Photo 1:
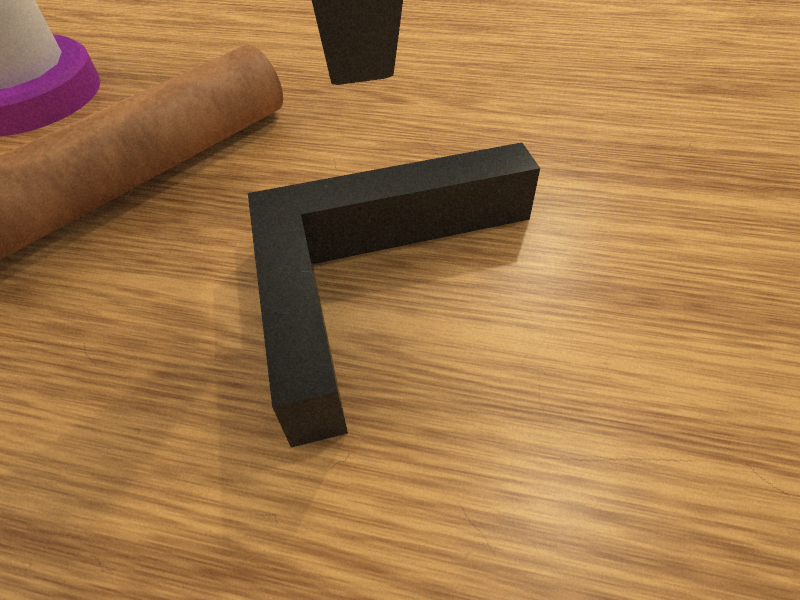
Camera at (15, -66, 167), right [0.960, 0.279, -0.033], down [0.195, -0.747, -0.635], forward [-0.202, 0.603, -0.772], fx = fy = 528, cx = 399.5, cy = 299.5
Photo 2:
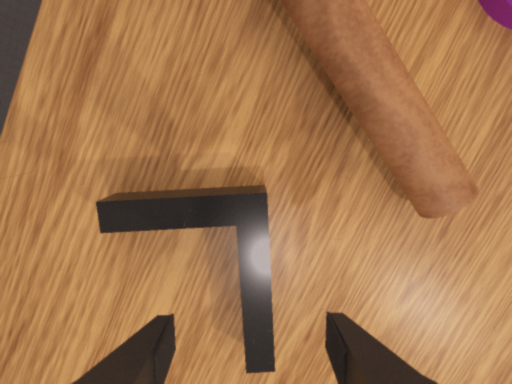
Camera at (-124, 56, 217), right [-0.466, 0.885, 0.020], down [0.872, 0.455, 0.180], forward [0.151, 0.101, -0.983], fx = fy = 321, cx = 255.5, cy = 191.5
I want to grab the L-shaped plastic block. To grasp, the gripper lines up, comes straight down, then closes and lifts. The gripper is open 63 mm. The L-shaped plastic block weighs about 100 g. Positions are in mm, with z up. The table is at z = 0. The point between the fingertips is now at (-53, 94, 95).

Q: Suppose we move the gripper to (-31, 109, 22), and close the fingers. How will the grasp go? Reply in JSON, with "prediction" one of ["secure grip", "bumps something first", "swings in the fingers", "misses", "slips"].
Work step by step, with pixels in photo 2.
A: Open fingertips: (206, 300) and (302, 299)
Their height above the table: 22 mm
Way in: clear.
The fingers overlap it by 7 mm from their tips.
Width at the pads: 19 mm
Once gripped, the pads press on it head-on.
Weight: about 100 g
Center of mass: (222, 250), 38 mm horizontally from the middle of where it's gripped
The pads can hold that.
Answer: {"prediction": "secure grip"}

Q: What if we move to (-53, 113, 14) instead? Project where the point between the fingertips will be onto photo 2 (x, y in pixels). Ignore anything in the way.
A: (275, 269)
